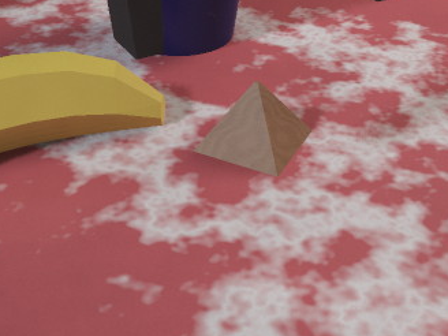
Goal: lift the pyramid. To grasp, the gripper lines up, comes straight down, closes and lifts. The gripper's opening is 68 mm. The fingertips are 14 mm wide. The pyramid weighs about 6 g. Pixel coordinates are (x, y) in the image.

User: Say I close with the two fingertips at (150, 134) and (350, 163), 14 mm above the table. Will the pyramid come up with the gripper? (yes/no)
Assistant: no
